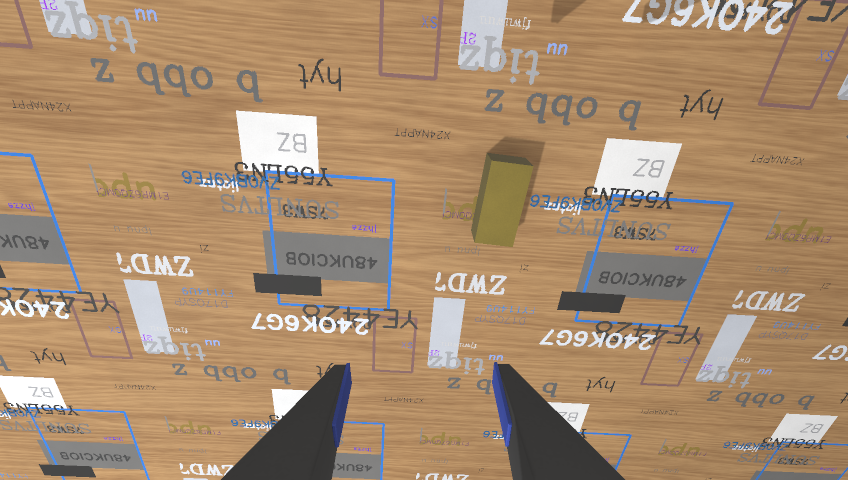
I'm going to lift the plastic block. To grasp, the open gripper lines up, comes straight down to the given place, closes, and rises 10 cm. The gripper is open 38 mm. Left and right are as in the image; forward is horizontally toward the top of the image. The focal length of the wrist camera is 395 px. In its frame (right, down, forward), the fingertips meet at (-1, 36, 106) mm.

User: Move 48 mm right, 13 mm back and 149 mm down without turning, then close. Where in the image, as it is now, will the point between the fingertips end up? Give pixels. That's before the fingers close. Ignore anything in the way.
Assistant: (498, 211)

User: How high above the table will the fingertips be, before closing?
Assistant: 15 mm

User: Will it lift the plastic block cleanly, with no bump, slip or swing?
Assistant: Yes
